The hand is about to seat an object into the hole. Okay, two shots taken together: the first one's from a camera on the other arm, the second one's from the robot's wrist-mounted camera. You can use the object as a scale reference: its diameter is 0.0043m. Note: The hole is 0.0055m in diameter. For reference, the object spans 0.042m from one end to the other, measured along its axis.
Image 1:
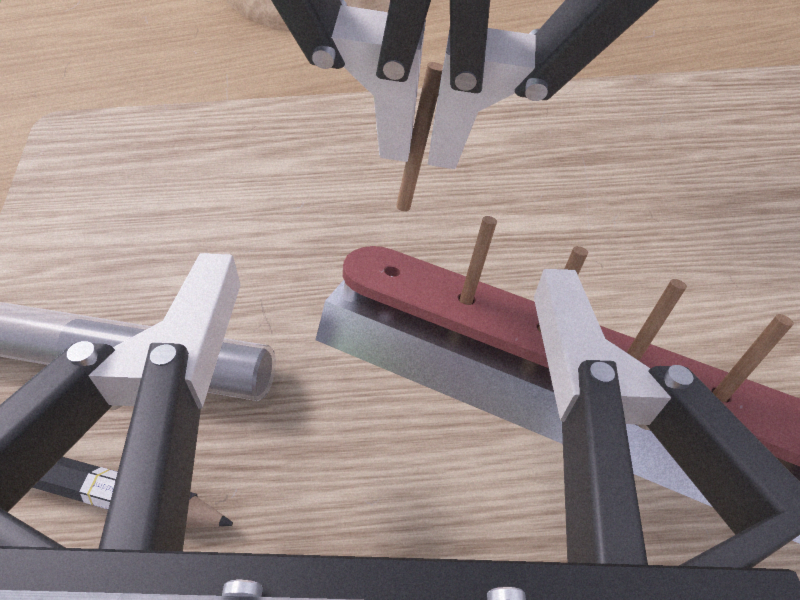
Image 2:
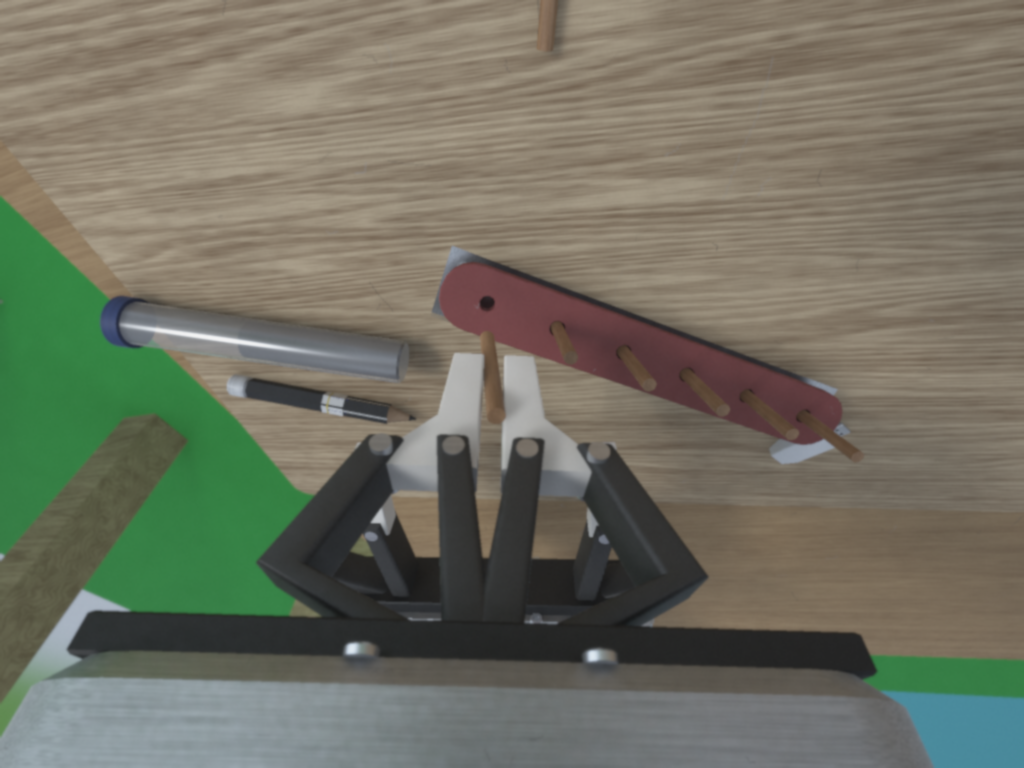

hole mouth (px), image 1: (392, 270)
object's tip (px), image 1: (403, 206)
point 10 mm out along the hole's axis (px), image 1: (396, 246)
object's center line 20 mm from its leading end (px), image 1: (417, 148)
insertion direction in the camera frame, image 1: [-0.14, 0.75, 0.65]
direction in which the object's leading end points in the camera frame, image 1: [-0.18, 0.66, 0.73]
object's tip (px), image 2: (487, 337)
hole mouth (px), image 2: (487, 303)
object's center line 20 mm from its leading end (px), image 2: (490, 369)
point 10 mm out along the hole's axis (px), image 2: (487, 311)
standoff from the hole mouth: 27.0 mm
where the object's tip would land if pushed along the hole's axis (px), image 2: (487, 314)
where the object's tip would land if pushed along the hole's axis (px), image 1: (391, 277)
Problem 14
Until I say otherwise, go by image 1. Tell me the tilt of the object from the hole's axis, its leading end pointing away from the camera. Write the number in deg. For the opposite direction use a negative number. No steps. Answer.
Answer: 7
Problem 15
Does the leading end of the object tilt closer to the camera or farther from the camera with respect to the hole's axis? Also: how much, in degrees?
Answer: 7° farther
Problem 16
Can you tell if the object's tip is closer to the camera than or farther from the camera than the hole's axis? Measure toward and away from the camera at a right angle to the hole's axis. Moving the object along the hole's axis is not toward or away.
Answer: closer
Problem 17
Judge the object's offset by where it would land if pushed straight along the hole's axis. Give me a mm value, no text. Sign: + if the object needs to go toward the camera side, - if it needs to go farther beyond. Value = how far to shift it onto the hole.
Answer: -3.6
